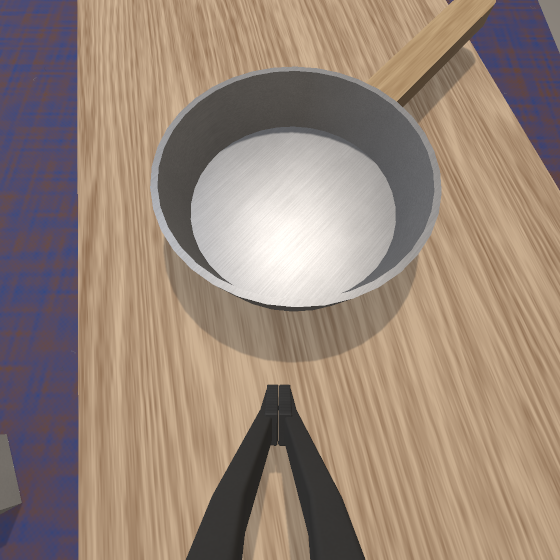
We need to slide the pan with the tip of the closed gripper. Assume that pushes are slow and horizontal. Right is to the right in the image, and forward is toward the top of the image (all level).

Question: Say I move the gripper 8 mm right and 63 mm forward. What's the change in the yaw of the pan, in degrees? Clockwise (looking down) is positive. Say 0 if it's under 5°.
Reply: 0

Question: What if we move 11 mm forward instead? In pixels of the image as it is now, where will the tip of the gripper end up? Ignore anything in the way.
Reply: (278, 374)

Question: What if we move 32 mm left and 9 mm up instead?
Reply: (207, 396)

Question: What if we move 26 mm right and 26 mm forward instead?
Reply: (330, 342)

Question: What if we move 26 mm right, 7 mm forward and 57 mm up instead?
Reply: (357, 366)
